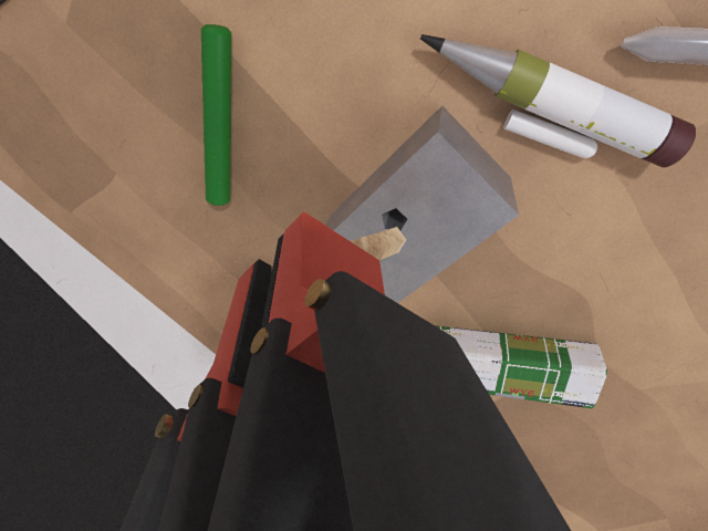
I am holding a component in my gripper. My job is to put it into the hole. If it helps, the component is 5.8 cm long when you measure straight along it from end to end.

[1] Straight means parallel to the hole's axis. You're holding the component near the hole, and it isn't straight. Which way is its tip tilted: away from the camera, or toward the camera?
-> away

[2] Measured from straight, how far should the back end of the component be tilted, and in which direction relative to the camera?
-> 14°, away from the camera

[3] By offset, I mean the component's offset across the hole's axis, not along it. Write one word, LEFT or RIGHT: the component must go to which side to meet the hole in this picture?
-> LEFT

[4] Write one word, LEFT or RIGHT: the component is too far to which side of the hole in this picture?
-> RIGHT

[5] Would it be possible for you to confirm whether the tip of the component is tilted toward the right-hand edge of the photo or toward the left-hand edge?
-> It is tilted toward the right-hand edge.

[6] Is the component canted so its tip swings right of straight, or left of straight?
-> Right

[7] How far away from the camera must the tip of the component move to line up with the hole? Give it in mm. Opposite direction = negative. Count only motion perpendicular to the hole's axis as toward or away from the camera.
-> -1

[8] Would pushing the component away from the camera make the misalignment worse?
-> Yes
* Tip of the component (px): [394, 239]
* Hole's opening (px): [394, 220]
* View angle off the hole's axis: 28°
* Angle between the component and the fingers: 42°
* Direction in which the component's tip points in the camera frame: [0.51, -0.20, 0.84]
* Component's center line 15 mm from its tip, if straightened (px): [387, 263]
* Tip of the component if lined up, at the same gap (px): [389, 235]
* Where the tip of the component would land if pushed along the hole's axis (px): [398, 224]
